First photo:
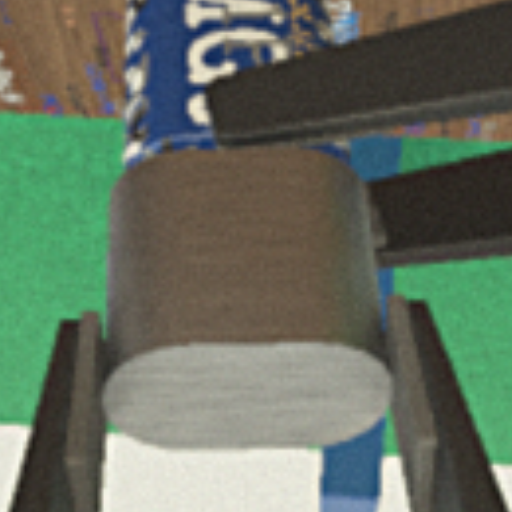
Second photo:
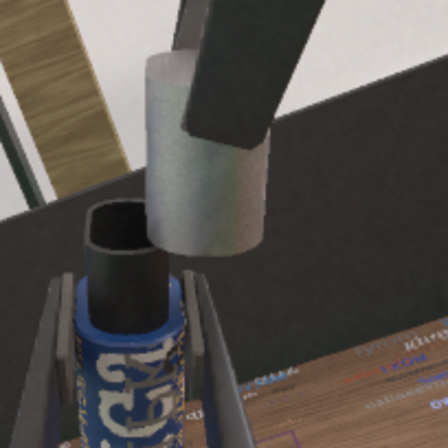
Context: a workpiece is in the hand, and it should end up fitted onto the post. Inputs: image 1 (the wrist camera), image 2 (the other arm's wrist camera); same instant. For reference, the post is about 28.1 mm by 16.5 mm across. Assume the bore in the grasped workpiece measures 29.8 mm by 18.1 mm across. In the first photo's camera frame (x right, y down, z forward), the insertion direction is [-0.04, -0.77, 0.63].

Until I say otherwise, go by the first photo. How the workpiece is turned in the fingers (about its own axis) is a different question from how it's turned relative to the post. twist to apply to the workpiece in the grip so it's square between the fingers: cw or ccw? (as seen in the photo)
ccw

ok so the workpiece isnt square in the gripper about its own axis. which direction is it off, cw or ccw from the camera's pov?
cw

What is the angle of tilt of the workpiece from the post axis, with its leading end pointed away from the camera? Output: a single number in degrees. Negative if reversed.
0

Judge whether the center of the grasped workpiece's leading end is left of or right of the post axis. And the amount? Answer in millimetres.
0 mm

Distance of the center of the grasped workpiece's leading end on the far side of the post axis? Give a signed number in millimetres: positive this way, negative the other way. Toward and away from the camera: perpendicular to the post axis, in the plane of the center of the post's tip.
-15

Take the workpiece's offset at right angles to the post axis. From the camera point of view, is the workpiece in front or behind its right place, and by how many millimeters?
In front, 15 mm

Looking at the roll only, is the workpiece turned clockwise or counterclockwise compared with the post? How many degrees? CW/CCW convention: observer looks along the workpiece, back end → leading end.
3° clockwise

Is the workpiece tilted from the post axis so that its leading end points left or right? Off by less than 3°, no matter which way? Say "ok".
ok
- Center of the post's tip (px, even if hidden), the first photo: (243, 278)
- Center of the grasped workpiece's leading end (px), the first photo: (237, 206)
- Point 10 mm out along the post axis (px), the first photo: (246, 335)
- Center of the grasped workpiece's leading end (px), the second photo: (202, 220)
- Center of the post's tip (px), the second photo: (126, 224)
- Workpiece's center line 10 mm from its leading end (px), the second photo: (203, 173)
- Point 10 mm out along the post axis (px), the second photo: (125, 177)
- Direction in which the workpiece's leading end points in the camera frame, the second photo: [0.03, 0.89, 0.46]
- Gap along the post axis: 0 mm
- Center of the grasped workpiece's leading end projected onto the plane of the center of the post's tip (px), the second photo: (202, 221)
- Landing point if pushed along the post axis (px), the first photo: (237, 205)
